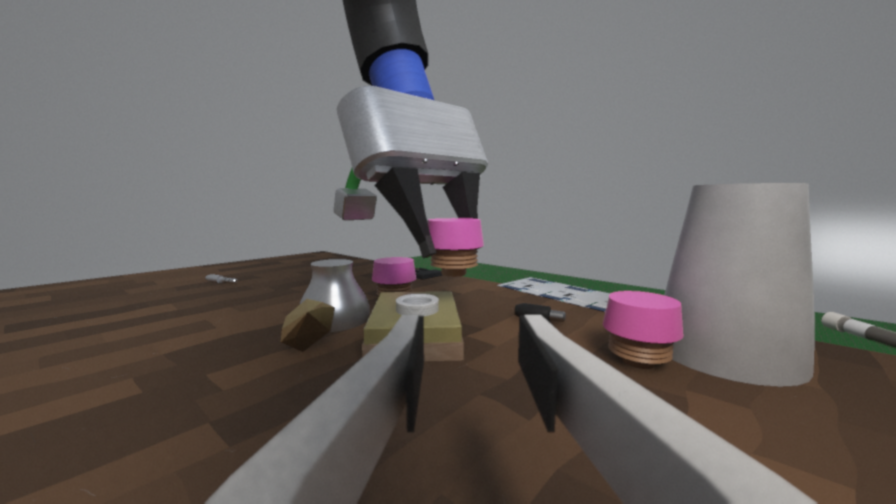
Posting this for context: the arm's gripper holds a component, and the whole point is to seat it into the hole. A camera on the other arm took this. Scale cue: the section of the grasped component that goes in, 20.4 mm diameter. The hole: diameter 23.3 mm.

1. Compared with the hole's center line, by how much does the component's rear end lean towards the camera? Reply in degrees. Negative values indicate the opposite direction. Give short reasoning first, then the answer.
If it were straight, the component would be seen about 78° from end-on
It's seen about 78° from end-on
Its rear end leans 78 - 78 = 0°
So: 0
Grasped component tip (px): (454, 274)
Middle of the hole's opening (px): (417, 299)
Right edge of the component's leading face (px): (465, 274)
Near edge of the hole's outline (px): (416, 303)
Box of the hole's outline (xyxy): [402, 295, 431, 303]
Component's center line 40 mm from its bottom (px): (454, 225)
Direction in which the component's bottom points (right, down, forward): [0.00, 0.99, 0.15]
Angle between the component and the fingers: 26 degrees
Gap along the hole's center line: 16.6 mm
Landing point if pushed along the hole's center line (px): (454, 293)
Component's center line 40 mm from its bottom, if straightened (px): (454, 225)
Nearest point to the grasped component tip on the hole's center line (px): (417, 278)
